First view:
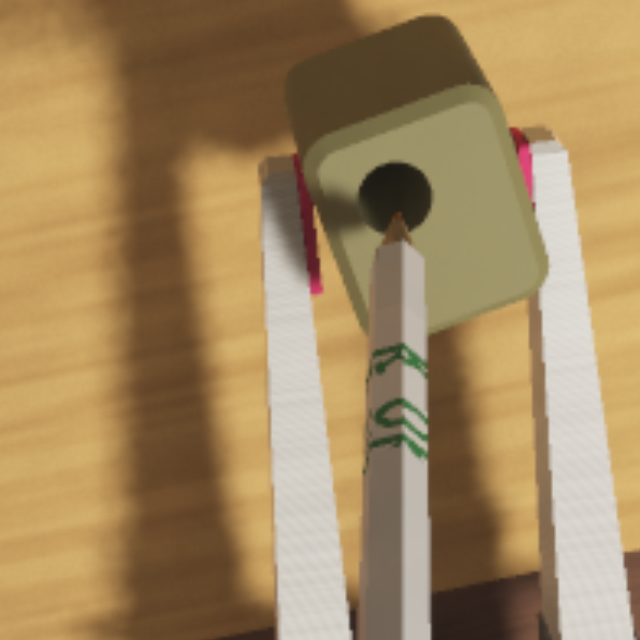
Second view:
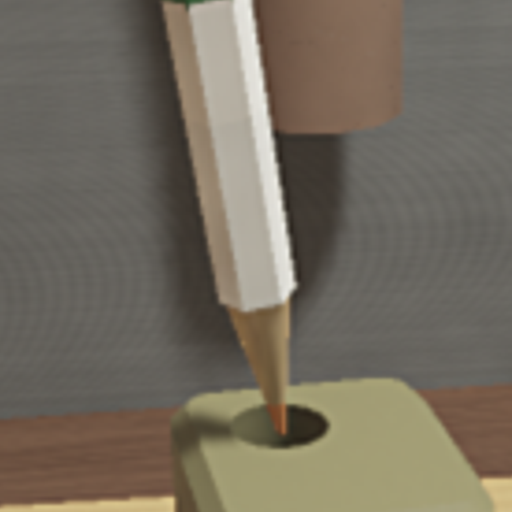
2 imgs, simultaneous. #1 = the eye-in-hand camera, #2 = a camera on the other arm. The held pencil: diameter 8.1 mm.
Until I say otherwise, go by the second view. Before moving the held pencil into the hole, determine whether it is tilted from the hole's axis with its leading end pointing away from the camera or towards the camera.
away
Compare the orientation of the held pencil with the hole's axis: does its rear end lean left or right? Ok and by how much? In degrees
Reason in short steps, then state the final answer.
Leading end at (281, 433)
30 mm back along its center line: (236, 173)
If it were straight, that would be at (278, 165)
The difference has a component of 42.3 px left
At about 10.01 px/mm, that's 42.3 / 10.01 = 4.2 mm
Its rear end leans asin(4.2 / 30) = 8° that way, so its leading end points right
Final answer: 8° left
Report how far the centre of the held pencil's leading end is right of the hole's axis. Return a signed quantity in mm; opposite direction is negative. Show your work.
Leading end at (281, 433), hole at (279, 425)
Gap along the axis ≈ 0.2 mm
Pushed straight in, it lands at (281, 434)
Its miss has a component of 1.4 px right
Scale that way ≈ 8.86 px/mm
Offset = 1.4 / 8.86 = 0.2 mm
Final answer: 0.2
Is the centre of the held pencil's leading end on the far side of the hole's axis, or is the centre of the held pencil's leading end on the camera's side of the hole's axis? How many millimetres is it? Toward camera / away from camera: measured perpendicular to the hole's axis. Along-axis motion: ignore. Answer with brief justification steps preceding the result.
The second view: leading end at (281, 433), hole at (279, 425)
The first view: leading end at (397, 214), hole at (394, 199)
Let g be the gap along the axis, d the offset away from the second view's camera, and s the offset to the right in the second view
s ≈ 0.2 mm
In the second view it looks -0.9 mm out along the axis: 0.89 g + 0.45 d = -0.9
In the first view it looks 2.3 mm out along the axis: 0.36 g - 0.91 d + 0.21 s = 2.3
Solving: g = 0.2 mm, d = -2.4 mm
Final answer: 2.4 mm to the camera's side
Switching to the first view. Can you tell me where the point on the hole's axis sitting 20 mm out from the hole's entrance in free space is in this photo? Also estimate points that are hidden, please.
(413, 249)
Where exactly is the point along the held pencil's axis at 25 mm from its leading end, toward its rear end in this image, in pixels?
(397, 291)
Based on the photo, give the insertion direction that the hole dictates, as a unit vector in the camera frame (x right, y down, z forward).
[-0.14, -0.55, 0.83]
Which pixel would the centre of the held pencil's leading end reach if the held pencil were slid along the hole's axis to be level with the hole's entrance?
(397, 214)
